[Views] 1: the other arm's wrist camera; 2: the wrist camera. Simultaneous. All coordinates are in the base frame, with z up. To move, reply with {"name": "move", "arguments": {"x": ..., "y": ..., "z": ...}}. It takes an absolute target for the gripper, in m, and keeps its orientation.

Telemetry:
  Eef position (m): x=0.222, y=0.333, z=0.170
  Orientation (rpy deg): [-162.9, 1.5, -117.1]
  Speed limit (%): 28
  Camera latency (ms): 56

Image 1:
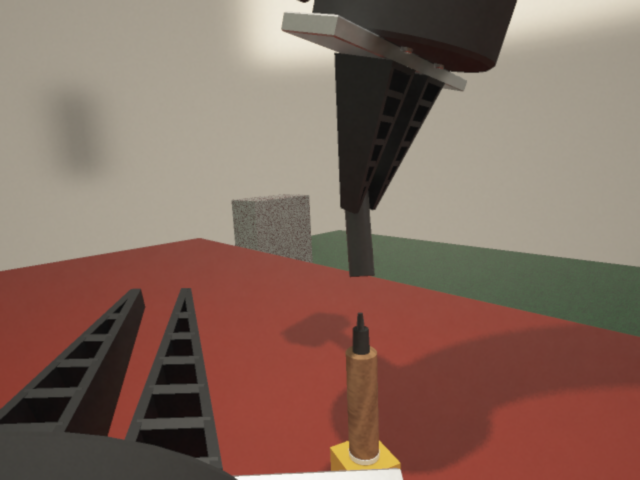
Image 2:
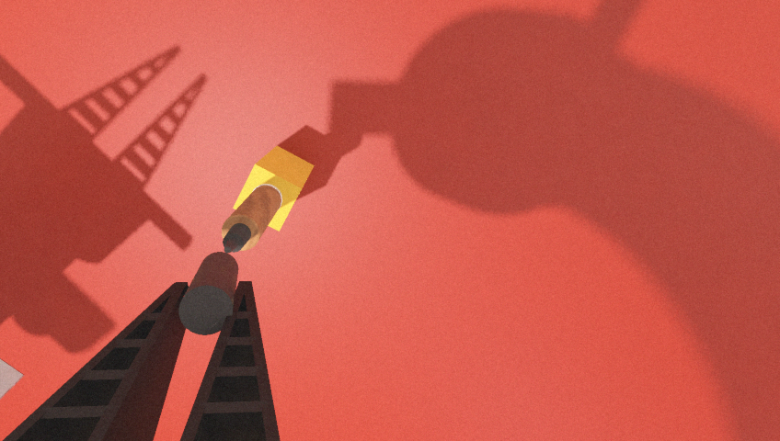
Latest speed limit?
28%
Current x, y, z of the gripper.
x=0.222, y=0.333, z=0.170
